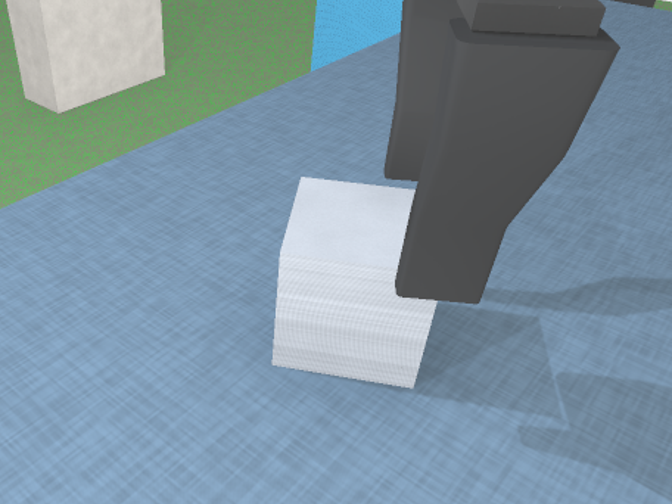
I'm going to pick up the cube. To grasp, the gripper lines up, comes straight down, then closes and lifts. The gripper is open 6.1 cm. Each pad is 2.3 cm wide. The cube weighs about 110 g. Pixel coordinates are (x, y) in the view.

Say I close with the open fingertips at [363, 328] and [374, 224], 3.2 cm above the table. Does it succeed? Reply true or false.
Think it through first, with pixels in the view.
Way in: clear.
The fingers overlap it by 1.8 cm from their tips.
Width at the pads: 4.9 cm
Once gripped, the pads press on it head-on.
Weight: about 110 g
Center of mass: [355, 279], 0.4 cm horizontally from the middle of where it's gripped
The pads can hold that.
Answer: true
